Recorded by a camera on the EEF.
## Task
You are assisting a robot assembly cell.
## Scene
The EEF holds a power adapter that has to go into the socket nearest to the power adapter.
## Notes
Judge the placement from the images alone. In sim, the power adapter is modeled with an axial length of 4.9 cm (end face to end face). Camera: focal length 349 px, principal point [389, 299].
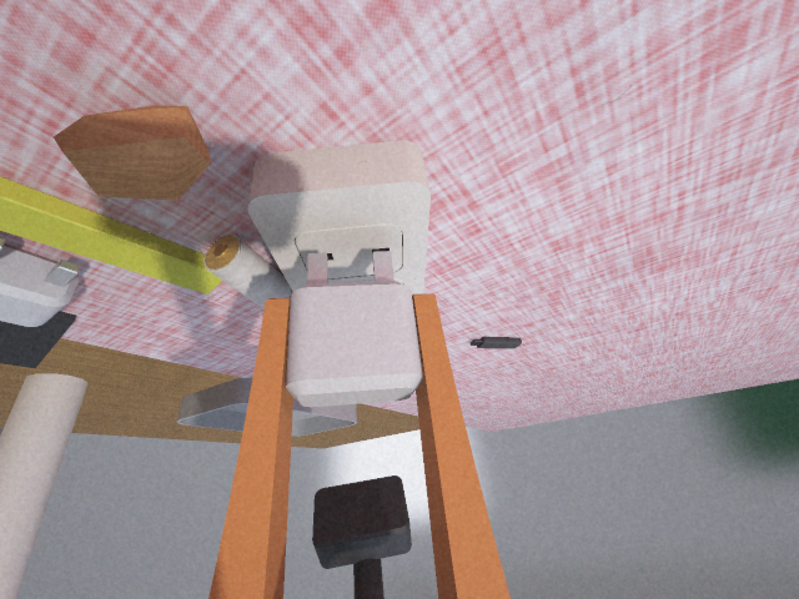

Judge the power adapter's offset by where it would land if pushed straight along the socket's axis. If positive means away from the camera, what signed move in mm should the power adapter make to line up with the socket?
+11 mm
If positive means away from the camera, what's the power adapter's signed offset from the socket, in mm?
-11 mm
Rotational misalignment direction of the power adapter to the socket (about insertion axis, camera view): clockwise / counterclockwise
clockwise
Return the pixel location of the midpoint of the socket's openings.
[352, 254]
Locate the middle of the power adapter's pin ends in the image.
[350, 254]
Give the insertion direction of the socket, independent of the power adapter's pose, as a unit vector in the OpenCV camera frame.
[-0.08, -0.87, 0.49]
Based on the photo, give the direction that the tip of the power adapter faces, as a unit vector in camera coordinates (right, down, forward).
[-0.09, -0.88, 0.48]
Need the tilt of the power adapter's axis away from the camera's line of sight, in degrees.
53.9
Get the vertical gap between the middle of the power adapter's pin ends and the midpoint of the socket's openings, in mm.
8
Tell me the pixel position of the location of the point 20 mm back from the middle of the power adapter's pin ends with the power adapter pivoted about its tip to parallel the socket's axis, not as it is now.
[351, 304]
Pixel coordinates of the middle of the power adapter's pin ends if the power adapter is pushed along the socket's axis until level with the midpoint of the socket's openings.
[349, 236]
